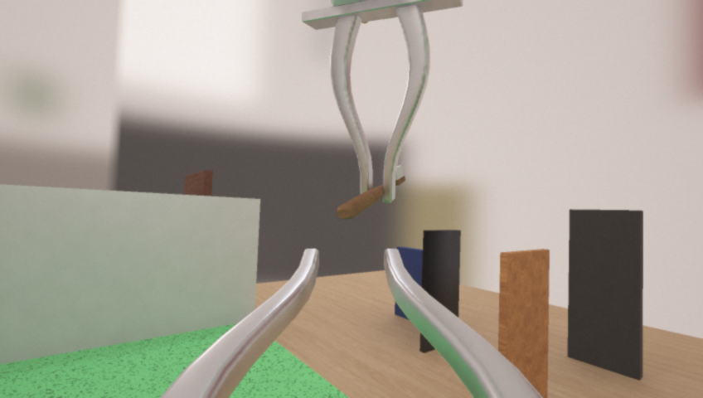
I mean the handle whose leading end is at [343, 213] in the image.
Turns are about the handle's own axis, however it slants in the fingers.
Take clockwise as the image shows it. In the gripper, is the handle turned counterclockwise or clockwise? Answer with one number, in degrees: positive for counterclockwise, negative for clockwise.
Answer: 9
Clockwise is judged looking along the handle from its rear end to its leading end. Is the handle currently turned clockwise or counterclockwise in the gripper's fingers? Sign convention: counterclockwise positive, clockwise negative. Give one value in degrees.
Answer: -9
